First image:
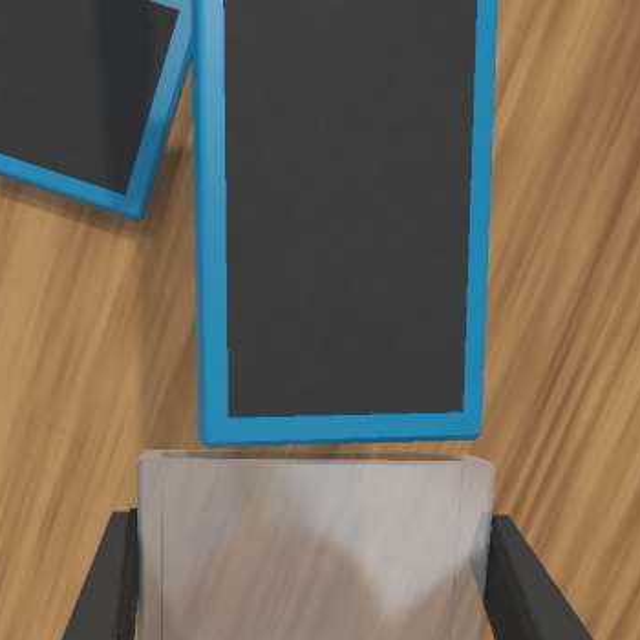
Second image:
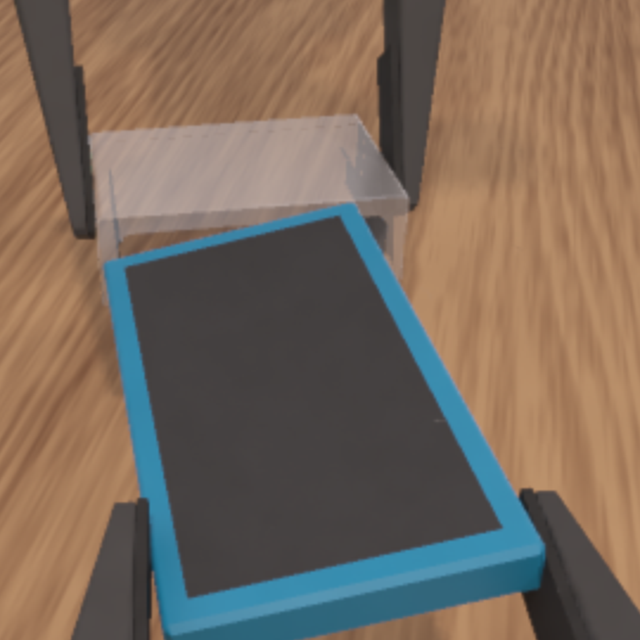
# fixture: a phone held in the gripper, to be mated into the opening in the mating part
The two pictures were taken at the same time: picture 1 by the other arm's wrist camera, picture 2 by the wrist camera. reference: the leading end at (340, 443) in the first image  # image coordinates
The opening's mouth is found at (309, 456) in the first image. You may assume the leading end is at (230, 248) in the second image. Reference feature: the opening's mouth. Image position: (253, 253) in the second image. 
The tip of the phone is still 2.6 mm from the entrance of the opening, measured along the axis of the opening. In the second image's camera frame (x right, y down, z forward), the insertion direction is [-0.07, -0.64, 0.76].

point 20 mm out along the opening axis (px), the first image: (314, 342)
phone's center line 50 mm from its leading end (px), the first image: (343, 144)
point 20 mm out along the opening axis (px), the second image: (268, 299)
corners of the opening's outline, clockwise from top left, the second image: (117, 236), (388, 216), (383, 270), (121, 289)
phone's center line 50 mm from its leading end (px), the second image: (278, 387)
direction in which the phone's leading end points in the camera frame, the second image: [-0.10, -0.66, 0.74]
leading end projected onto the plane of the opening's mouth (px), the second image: (228, 242)
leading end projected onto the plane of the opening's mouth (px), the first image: (339, 457)
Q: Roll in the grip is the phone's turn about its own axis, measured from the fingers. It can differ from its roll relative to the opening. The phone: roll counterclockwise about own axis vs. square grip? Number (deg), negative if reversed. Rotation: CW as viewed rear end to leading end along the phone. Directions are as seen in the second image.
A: 9.3
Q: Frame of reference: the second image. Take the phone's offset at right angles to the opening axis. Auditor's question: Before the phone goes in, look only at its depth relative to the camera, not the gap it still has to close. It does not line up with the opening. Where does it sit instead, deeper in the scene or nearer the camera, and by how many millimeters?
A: Nearer the camera, 4.0 mm
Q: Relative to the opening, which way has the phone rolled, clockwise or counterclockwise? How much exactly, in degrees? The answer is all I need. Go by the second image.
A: counterclockwise, 9.4°
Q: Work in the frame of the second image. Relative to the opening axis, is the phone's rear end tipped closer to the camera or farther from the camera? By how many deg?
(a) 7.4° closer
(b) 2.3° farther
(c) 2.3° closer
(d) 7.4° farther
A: b
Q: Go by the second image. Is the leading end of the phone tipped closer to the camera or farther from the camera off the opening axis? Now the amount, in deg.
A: closer, 2.3°
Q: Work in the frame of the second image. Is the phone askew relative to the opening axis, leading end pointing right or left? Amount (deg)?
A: left, 1.0°
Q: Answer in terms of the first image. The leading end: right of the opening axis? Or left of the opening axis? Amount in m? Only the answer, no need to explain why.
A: right, 0.0053 m
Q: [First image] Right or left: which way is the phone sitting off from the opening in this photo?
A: right
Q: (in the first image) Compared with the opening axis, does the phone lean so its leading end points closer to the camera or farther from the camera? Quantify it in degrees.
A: closer, 1.7°
